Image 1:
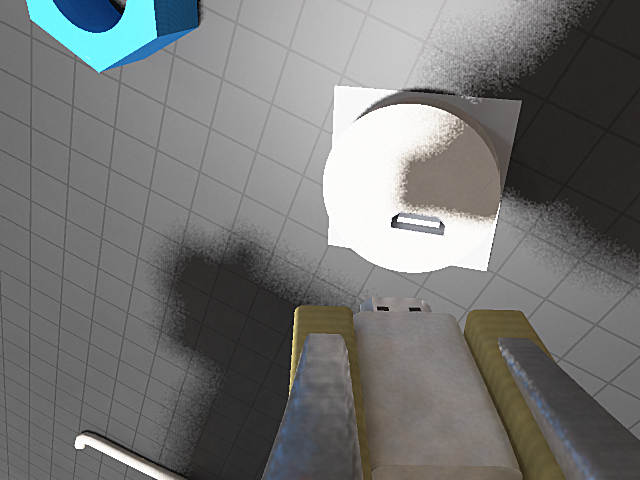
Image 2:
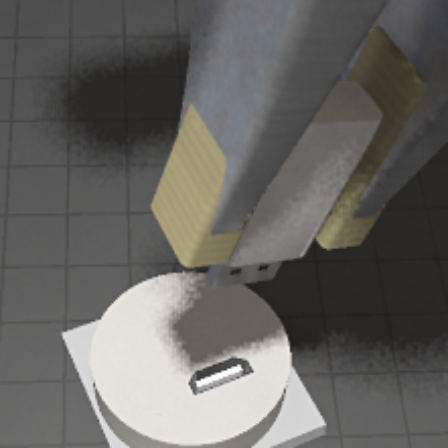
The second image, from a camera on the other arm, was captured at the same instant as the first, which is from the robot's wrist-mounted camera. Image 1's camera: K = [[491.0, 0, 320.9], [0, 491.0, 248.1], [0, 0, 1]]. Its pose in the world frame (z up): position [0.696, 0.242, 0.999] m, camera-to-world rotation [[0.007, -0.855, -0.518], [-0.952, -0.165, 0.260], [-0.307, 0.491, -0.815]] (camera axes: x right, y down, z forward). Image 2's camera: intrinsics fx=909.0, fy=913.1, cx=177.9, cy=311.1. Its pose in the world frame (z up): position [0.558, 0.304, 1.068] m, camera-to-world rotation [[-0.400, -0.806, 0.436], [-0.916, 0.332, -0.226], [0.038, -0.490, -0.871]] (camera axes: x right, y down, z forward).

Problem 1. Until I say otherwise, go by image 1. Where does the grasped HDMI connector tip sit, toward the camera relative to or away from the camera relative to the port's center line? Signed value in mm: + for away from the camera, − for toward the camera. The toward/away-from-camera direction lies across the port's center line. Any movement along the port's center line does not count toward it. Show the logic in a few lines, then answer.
Image 1: leading end at x=394, y=306, port at x=417, y=223
Image 2: leading end at x=236, y=275, port at x=219, y=374
Let g be the gap along the axis, d the offset away from image 1's camera, and s the offset to the right in image 1
s ≈ 1.3 mm
In image 1 it looks 17.2 mm out along the axis: 0.4 g + 0.92 d - 0.01 s = 17.2
In image 2 it looks 19.0 mm out along the axis: 0.5 g - 0.82 d + 0.27 s = 19.0
Solving: g = 39.7 mm, d = 1.5 mm
So: +1.5

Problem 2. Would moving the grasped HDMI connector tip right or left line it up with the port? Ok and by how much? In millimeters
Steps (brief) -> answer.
Leading end at x=394, y=306, port at x=417, y=223
Gap along the axis ≈ 39.9 mm
Pushed straight in, it lands at x=420, y=229
Its miss has a component of 5.0 px right
Scale that way ≈ 3.76 px/mm
Offset = 5.0 / 3.76 = 1.3 mm
So: left, 1.3 mm
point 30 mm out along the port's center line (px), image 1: x=398, y=275
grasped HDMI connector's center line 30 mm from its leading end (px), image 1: x=423, y=420
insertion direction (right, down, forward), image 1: [0.31, -0.42, 0.85]
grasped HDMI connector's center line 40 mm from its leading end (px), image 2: x=321, y=111
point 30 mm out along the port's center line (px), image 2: x=225, y=299
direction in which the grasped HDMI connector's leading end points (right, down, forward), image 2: [-0.29, 0.63, 0.72]
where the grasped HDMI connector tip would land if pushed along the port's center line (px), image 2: x=226, y=378

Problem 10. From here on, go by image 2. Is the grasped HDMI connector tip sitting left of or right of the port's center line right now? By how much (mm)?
right, 1.8 mm

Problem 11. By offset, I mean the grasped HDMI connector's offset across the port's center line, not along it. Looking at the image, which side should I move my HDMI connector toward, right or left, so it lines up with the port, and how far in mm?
Left, 1.8 mm

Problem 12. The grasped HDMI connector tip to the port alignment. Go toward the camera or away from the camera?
away

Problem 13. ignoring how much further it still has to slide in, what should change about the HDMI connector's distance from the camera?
make it farther
